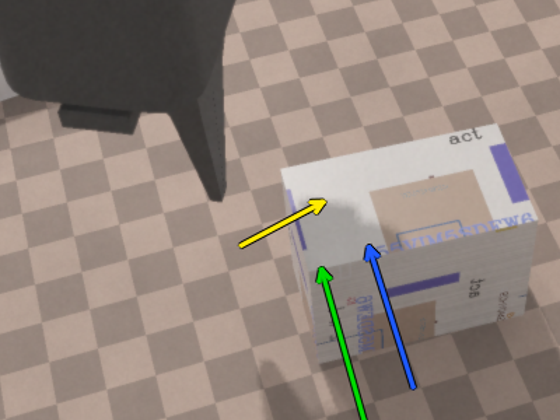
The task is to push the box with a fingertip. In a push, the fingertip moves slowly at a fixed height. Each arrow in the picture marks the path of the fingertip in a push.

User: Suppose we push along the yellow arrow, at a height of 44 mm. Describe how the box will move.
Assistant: It slides, and turns clockwise by about 15° (seen from above).
